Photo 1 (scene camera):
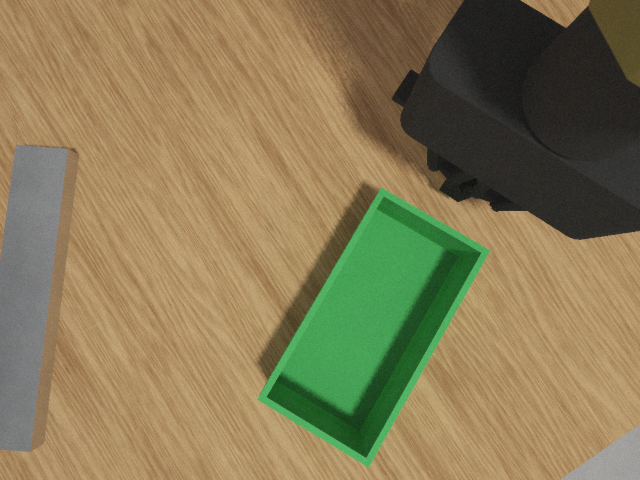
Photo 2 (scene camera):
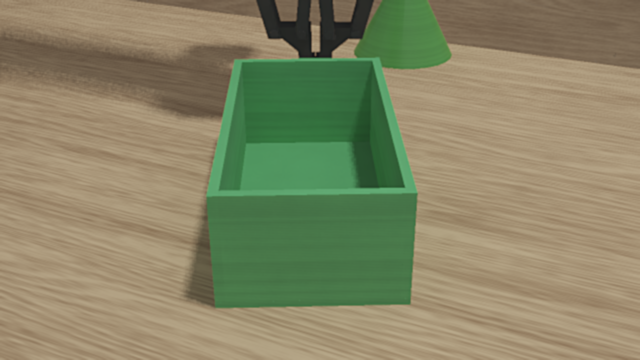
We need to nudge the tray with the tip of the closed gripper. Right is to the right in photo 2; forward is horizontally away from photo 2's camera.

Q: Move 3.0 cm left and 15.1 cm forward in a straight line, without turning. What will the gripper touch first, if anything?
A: Nothing
